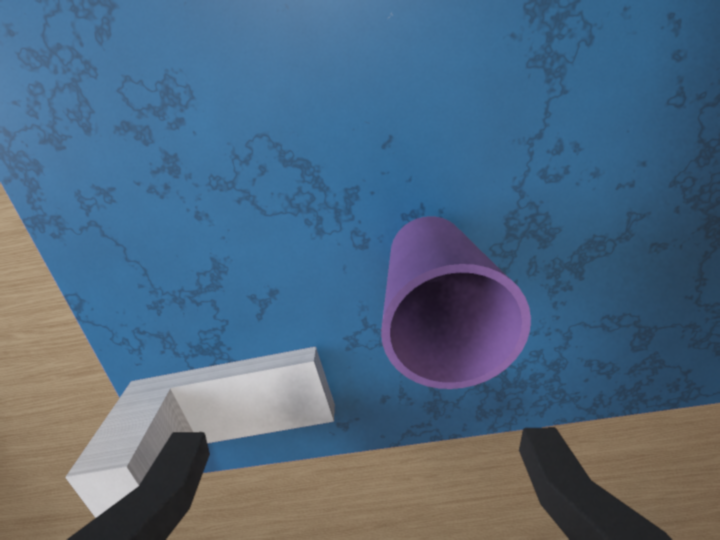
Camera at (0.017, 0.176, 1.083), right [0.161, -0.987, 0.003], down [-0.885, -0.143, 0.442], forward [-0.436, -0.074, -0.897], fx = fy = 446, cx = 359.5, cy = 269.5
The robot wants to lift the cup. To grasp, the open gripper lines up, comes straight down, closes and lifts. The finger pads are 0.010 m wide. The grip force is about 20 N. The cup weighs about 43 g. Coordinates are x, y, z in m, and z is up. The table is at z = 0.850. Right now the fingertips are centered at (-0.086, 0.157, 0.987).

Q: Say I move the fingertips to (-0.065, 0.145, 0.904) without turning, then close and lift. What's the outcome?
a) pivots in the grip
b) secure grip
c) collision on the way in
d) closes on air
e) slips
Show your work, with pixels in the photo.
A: Open fingertips: (292, 265) and (502, 262)
Their height above the table: 0.054 m
Way in: a finger hits the cup at (519, 299).
Answer: c

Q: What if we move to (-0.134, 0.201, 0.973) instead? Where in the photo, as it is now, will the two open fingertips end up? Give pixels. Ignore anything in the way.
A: (97, 494) and (351, 490)

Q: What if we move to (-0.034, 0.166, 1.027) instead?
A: (81, 404) and (648, 397)

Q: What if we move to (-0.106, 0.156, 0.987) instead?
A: (212, 490) and (505, 486)

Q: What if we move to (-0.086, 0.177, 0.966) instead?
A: (166, 388) and (443, 384)
